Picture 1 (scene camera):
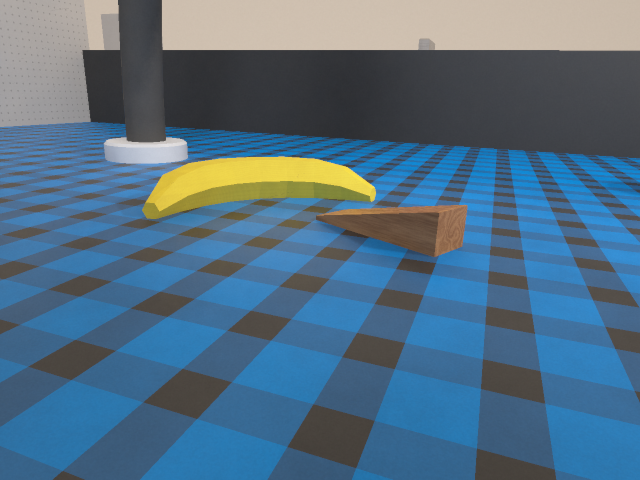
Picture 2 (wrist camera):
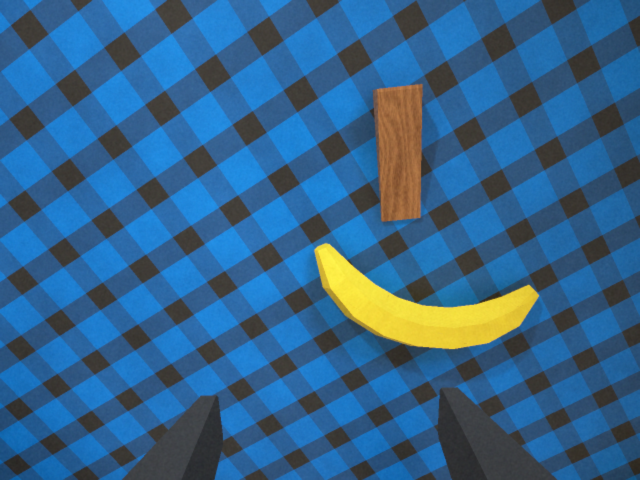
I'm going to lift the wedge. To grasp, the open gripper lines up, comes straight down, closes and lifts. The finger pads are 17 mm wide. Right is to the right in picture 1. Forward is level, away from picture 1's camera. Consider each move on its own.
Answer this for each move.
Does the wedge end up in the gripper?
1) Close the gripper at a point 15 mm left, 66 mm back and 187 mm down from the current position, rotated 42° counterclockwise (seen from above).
No.
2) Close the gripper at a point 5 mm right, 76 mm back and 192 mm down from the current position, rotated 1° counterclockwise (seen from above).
Yes.
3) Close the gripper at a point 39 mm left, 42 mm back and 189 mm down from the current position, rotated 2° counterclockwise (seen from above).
No.
